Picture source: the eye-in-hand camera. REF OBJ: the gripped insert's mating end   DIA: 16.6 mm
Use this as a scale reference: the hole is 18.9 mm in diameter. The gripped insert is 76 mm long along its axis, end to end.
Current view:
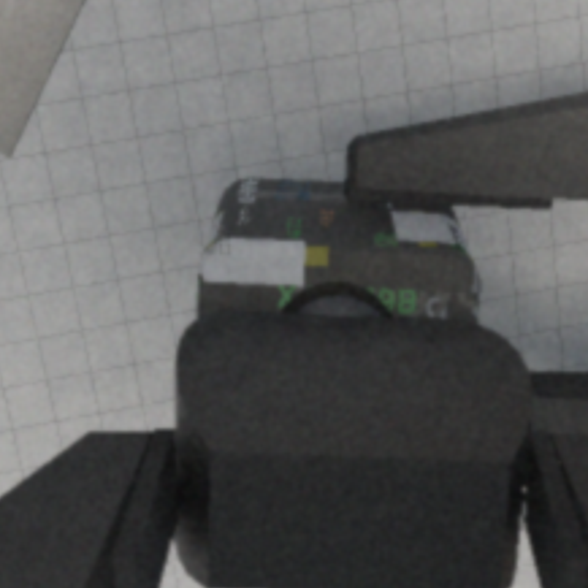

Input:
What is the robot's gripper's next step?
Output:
It's lined up and straight, so slide it straight in.
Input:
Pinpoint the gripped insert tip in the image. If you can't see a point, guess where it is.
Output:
(336, 344)
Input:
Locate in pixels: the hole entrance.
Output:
(335, 343)
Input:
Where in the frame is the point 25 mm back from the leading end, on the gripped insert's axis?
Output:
(341, 390)
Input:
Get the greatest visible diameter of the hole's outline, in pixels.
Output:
126
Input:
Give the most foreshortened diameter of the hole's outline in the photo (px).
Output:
121
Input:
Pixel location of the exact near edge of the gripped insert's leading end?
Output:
(335, 303)
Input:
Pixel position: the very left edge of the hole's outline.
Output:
(272, 344)
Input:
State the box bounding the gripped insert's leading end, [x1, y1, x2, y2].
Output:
[294, 303, 378, 385]
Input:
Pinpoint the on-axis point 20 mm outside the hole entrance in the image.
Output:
(336, 383)
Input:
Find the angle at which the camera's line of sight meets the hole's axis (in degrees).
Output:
16
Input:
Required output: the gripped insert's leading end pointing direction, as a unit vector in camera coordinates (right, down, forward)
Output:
[-0.03, -0.34, 0.94]
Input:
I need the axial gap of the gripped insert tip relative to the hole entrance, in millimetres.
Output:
0.7
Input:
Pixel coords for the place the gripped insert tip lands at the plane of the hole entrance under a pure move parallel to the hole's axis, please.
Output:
(336, 343)
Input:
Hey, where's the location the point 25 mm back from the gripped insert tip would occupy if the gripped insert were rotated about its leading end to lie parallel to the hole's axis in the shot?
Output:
(337, 396)
